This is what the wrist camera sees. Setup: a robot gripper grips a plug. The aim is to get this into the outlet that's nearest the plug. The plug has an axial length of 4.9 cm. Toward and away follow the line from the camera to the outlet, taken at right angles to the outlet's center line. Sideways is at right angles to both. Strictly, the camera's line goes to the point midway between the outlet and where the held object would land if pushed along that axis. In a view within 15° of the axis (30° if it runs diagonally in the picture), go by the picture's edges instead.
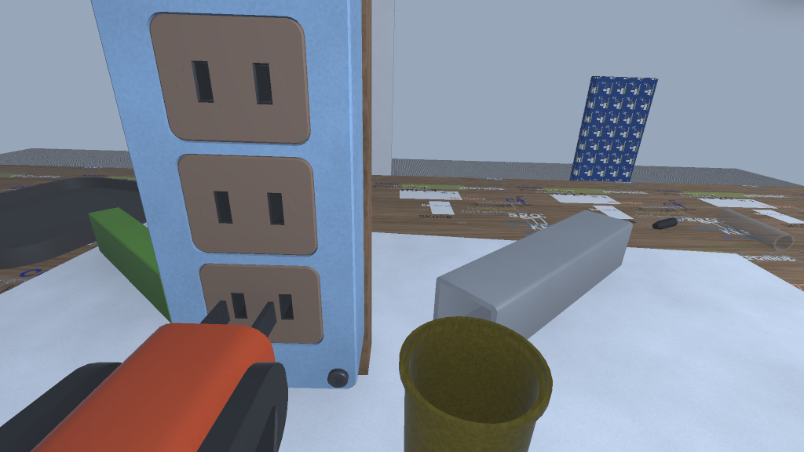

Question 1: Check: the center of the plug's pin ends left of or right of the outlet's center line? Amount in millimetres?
Left, 2 mm
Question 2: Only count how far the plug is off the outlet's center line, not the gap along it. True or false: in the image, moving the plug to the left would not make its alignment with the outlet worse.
False
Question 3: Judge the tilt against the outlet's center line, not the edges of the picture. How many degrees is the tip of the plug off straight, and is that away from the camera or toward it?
2°, toward the camera
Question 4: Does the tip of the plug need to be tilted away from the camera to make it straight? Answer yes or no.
yes
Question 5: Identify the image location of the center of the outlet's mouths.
(262, 306)
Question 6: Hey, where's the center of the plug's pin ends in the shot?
(249, 310)
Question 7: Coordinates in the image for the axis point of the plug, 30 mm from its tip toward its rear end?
(179, 406)
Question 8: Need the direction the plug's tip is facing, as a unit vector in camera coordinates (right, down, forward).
[0.05, -0.39, 0.92]
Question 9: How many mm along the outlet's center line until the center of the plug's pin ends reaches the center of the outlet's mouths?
2 mm
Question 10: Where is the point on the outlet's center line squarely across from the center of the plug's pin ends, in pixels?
(259, 311)
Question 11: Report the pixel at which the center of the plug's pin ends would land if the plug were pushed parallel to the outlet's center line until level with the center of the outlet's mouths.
(252, 305)
